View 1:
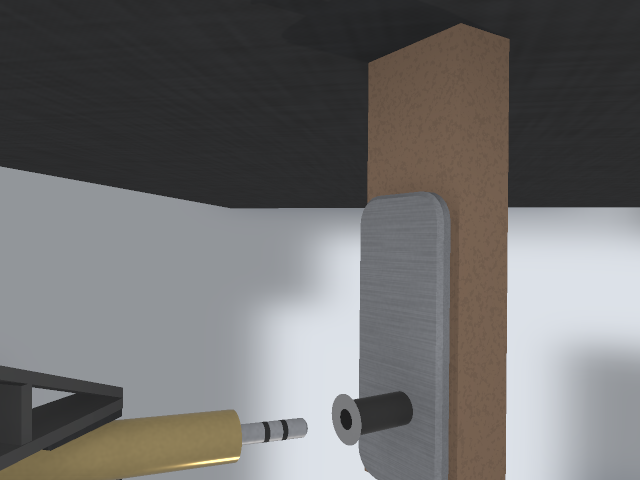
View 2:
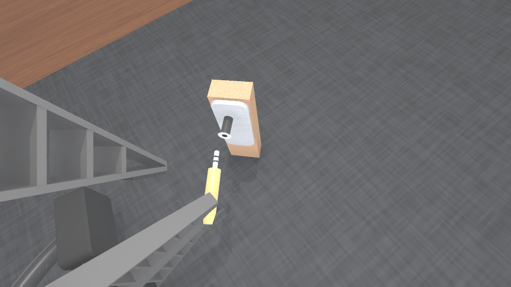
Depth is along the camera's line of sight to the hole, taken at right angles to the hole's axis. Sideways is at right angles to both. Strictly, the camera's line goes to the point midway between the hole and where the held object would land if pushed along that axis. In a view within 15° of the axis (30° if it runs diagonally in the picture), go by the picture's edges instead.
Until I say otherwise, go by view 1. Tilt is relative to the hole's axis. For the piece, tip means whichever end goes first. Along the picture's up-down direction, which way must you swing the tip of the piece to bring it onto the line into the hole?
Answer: Upward
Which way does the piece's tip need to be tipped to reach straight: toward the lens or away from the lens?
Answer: Away from the lens, by 4°.
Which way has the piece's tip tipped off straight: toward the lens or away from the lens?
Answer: Toward the lens, by 4°.
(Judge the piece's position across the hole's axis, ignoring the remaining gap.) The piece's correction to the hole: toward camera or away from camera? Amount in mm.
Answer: Away from camera, 3.8 mm.
